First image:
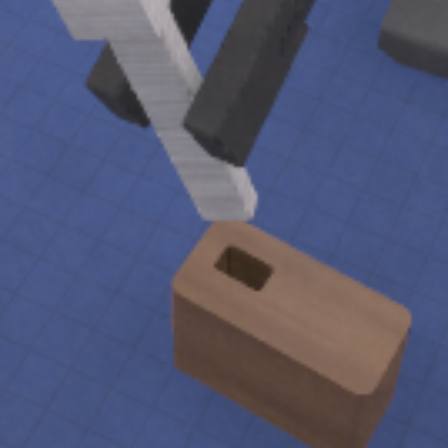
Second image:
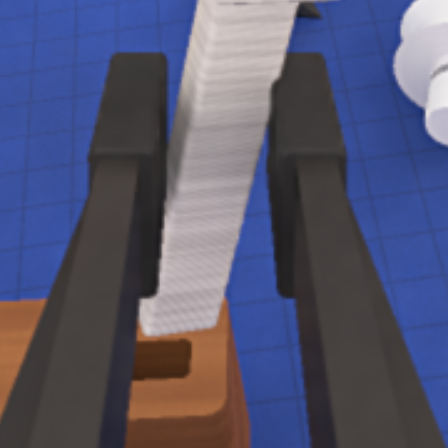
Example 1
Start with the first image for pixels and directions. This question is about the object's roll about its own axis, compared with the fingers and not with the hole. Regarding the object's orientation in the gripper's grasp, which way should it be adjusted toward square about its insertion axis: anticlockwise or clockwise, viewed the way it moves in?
Clockwise
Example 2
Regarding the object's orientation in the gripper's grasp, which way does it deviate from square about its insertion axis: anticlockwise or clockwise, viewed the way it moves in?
Anticlockwise
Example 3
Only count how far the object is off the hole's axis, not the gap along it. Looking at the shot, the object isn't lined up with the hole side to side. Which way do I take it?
Right
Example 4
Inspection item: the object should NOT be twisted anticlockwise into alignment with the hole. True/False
True
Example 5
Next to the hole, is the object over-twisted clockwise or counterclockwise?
counterclockwise
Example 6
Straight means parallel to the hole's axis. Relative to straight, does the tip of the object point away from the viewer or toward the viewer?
toward
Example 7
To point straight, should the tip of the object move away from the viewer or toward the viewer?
away
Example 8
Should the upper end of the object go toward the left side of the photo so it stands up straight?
No
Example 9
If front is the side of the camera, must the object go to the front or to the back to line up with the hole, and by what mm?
To the front, 5 mm.
